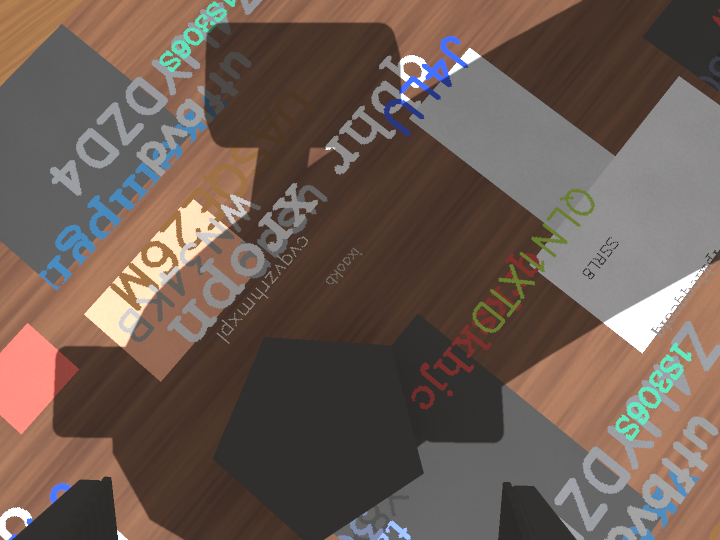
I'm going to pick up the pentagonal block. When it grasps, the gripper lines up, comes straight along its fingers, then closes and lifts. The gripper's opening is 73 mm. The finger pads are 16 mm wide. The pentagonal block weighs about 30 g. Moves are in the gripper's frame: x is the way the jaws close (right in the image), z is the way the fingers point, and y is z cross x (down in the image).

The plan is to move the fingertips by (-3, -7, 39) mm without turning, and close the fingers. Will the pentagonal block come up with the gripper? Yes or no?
No

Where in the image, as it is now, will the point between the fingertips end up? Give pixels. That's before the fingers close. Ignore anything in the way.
(307, 389)

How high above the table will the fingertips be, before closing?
26 mm
